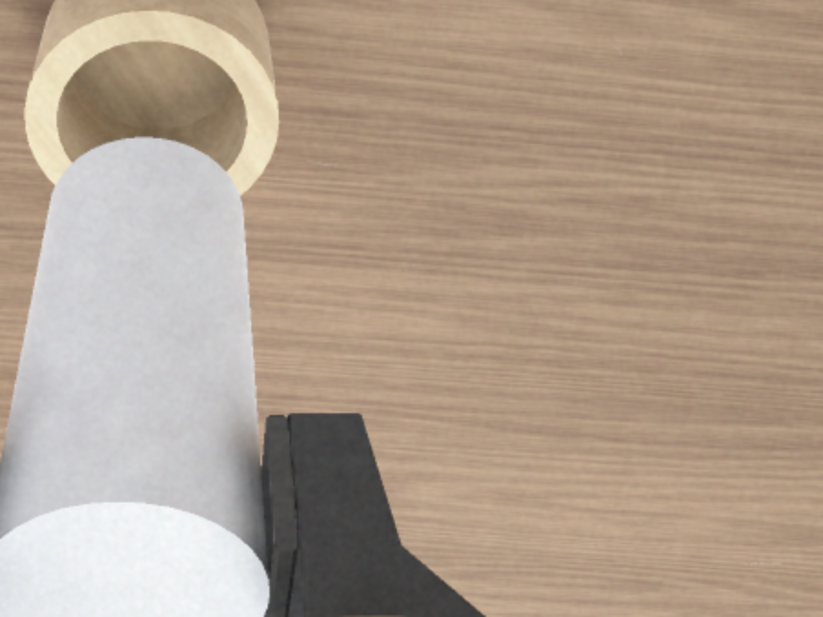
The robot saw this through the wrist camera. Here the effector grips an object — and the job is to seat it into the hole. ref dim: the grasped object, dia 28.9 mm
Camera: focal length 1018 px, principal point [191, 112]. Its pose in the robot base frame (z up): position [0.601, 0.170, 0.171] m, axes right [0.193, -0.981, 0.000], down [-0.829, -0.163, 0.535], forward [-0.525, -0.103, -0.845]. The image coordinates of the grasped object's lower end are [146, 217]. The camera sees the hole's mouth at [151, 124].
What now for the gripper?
It's lined up and straight, so push it straight in.
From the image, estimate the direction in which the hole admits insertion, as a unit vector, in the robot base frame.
[0.00, 0.00, -1.00]
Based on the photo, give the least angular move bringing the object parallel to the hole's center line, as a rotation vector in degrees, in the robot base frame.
[0, 0, 0]
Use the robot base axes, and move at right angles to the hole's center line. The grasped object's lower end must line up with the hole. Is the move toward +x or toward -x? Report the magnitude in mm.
0.0 mm
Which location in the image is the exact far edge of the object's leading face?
[142, 290]
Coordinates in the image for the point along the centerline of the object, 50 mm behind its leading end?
[129, 507]
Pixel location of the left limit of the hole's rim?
[56, 119]
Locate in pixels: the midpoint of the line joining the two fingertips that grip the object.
[130, 470]
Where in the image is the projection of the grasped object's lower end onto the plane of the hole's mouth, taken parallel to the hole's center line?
[151, 124]
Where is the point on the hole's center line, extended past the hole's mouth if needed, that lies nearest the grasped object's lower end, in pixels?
[146, 217]
